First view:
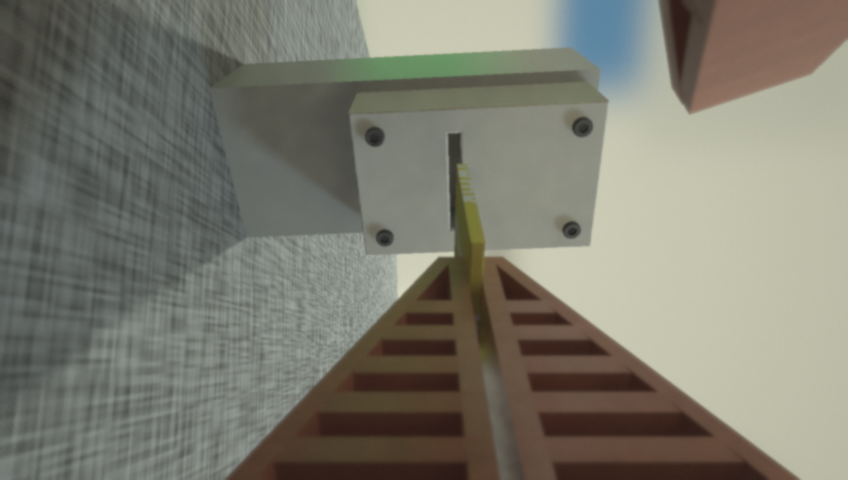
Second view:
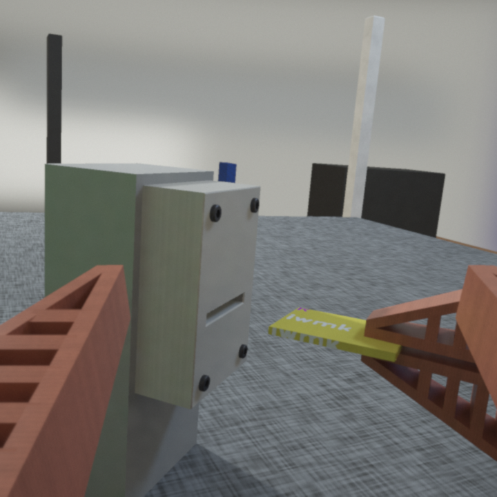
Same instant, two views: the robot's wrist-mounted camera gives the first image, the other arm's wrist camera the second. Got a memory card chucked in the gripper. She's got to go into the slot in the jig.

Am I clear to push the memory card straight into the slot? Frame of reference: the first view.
Not yet. Roll the memory card 3° counterclockwise, as seen from its back end. Then push it straight in.
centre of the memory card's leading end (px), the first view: (460, 217)
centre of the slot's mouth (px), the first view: (455, 183)
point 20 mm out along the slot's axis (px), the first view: (460, 223)
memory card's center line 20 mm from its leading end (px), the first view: (468, 268)
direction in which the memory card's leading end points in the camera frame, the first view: [-0.01, -0.48, 0.88]
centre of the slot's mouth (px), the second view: (226, 308)
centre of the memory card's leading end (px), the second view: (284, 319)
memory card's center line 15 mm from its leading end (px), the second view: (337, 330)
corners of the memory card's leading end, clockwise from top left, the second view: (268, 326), (298, 307), (297, 314), (267, 334)
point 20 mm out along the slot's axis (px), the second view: (292, 321)
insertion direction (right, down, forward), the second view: [-0.92, -0.15, 0.37]
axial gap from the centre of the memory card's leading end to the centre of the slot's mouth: 18 mm
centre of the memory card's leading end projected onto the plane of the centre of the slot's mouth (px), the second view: (226, 307)
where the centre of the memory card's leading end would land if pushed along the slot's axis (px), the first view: (455, 183)
